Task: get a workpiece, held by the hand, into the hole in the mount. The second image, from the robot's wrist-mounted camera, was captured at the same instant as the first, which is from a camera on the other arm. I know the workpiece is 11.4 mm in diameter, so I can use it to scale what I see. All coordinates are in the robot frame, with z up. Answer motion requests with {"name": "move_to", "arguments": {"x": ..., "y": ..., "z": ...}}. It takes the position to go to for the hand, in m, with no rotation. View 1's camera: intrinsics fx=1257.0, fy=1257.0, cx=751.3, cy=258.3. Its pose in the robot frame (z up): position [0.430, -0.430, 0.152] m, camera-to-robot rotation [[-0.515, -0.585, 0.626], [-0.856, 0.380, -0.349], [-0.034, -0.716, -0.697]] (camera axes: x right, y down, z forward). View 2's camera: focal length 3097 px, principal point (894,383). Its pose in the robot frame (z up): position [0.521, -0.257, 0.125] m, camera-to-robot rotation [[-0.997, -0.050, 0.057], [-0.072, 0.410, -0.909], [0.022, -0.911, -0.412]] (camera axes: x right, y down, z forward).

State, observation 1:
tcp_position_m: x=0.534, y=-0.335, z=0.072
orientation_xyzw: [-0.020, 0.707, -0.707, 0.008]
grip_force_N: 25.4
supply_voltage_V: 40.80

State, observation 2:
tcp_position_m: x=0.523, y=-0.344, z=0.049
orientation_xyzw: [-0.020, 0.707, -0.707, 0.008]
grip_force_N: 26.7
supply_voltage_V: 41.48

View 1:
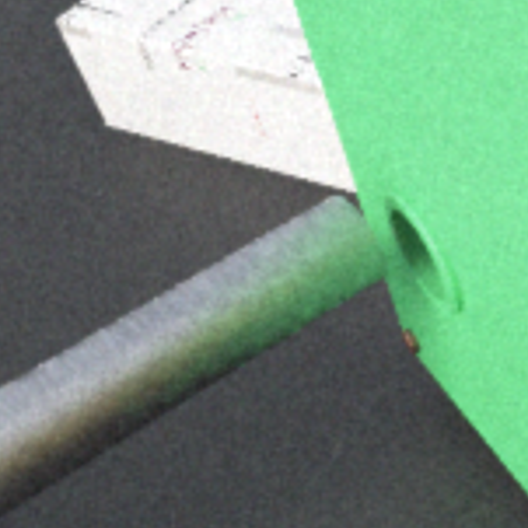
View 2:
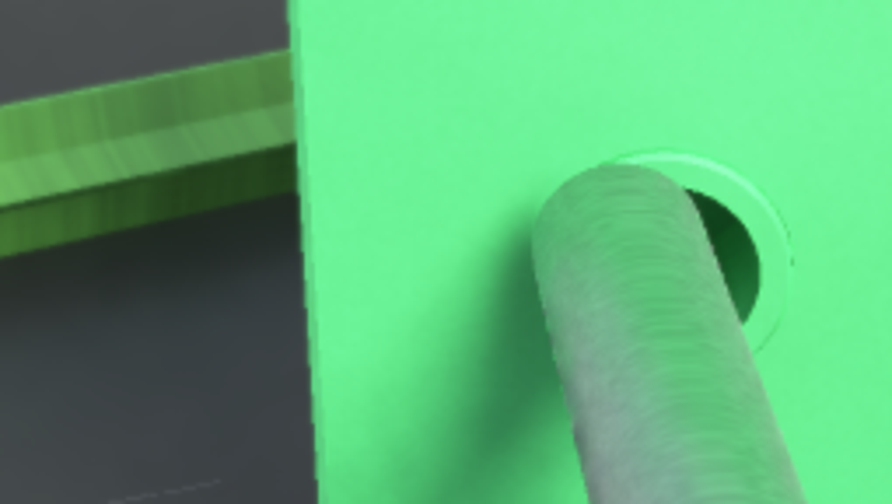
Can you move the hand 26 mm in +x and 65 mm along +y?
{"name": "move_to", "arguments": {"x": 0.549, "y": -0.279, "z": 0.049}}
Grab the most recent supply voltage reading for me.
41.48 V
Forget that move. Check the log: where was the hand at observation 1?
x=0.534, y=-0.335, z=0.072
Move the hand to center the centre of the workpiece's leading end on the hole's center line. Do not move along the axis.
{"name": "move_to", "arguments": {"x": 0.520, "y": -0.344, "z": 0.045}}
